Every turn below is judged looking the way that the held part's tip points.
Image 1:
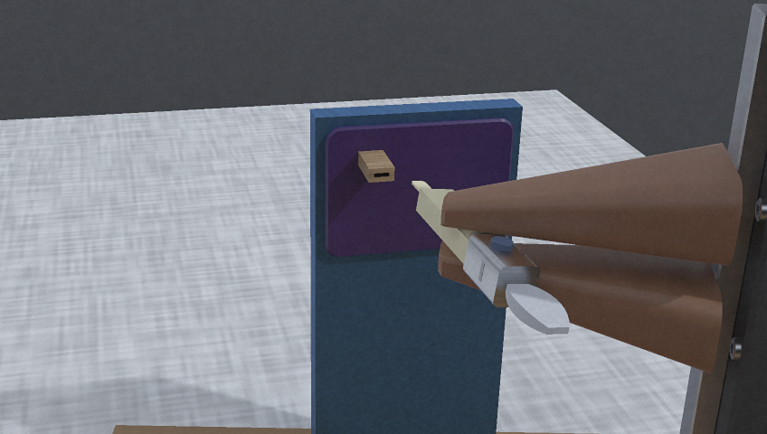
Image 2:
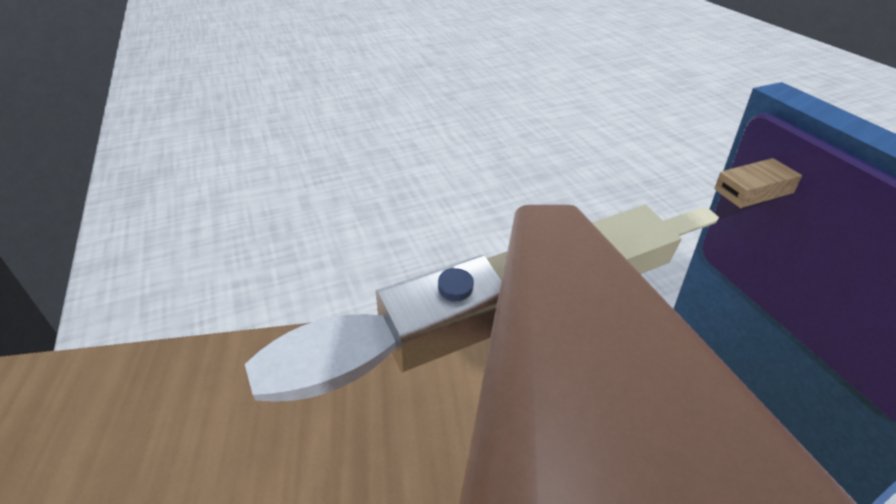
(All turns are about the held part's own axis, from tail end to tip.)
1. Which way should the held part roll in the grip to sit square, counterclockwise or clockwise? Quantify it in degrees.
7.0 degrees counterclockwise

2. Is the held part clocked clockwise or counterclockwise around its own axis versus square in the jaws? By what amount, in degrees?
7.0 degrees clockwise
